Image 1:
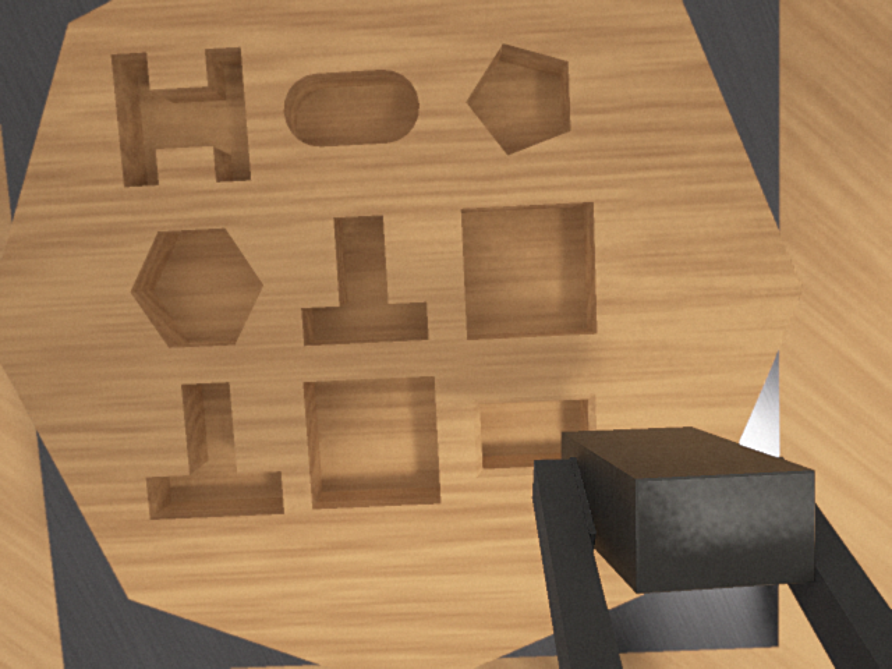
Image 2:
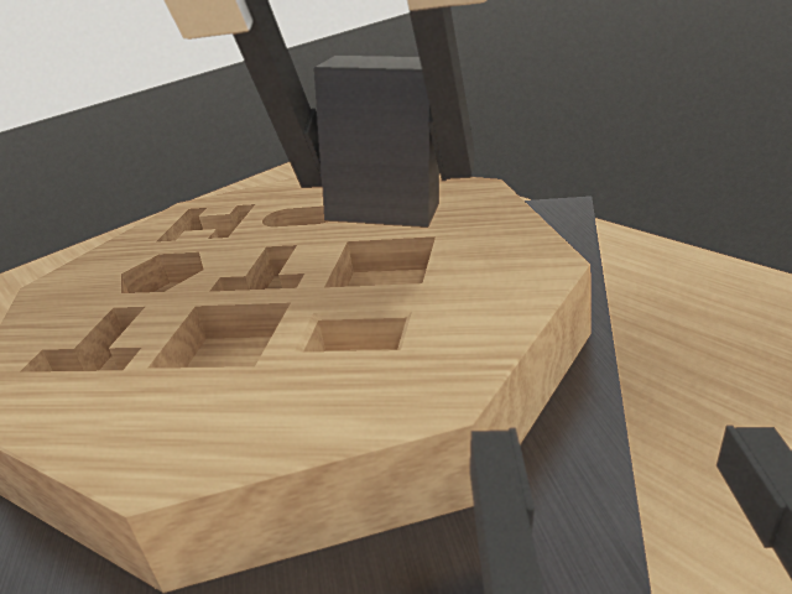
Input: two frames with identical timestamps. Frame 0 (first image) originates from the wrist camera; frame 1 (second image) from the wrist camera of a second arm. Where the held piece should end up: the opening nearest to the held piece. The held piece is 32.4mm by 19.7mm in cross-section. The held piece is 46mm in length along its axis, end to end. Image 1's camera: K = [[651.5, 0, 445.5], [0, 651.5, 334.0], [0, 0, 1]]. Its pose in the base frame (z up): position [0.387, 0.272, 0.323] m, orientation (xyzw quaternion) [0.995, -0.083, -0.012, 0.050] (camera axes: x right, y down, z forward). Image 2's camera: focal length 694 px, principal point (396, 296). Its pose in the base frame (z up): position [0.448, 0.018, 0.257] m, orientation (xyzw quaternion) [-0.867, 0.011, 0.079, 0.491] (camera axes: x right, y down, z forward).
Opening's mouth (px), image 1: (535, 436)
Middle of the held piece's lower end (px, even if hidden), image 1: (626, 469)
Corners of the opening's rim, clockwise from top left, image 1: (479, 405), (589, 400), (591, 466), (482, 471)
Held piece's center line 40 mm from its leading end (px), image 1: (711, 521)
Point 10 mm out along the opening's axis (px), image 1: (539, 444)
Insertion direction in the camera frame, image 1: [0.01, -0.10, 0.99]
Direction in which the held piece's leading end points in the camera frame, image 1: [-0.10, -0.03, 0.99]
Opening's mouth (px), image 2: (354, 330)
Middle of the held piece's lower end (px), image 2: (383, 213)
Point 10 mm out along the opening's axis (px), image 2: (349, 306)
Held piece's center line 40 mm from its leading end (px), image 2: (379, 82)
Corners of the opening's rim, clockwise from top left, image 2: (317, 315), (406, 312), (396, 346), (301, 348)
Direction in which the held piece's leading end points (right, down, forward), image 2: [0.02, 0.88, 0.47]
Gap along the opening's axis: 43 mm
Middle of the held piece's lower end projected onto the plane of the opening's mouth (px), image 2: (402, 325)
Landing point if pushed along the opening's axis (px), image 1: (590, 426)
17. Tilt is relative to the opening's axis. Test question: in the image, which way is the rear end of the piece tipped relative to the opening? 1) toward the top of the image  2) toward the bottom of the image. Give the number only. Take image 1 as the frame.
1
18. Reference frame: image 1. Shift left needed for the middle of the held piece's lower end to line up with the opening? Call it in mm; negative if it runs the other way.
17
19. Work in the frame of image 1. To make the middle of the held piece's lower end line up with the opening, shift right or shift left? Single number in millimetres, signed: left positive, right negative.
17
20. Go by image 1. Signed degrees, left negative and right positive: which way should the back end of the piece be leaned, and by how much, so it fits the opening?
-7°
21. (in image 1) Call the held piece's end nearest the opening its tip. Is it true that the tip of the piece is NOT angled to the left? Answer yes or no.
no
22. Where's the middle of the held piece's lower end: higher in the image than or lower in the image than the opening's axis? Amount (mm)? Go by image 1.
Higher, 3 mm
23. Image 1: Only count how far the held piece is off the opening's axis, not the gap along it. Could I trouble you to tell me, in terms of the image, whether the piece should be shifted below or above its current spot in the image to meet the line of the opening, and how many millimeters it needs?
Below, 3 mm
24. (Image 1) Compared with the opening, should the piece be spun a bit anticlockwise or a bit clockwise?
anticlockwise
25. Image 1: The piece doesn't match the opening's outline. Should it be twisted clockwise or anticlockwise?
anticlockwise
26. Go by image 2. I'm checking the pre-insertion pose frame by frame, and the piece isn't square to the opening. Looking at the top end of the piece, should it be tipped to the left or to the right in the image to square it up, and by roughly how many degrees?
To the left, about 8°
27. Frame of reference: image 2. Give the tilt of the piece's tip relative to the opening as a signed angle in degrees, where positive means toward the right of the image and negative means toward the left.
-8°
